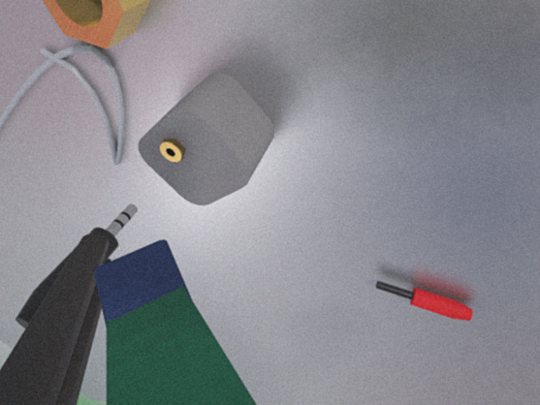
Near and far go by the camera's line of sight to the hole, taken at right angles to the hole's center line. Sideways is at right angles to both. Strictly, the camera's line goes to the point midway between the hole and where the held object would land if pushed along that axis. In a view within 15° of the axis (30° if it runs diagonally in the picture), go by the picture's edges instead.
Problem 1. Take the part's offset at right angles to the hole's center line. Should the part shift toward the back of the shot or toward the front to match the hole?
Toward the front

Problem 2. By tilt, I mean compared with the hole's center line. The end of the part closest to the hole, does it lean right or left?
It leans right.

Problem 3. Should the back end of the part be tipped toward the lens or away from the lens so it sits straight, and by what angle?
Away from the lens, 3°

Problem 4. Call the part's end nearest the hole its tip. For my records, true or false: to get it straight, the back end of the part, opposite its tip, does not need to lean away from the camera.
False

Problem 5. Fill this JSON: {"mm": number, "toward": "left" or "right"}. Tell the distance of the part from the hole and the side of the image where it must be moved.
{"mm": 2.7, "toward": "left"}

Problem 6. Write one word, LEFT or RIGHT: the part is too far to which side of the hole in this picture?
RIGHT
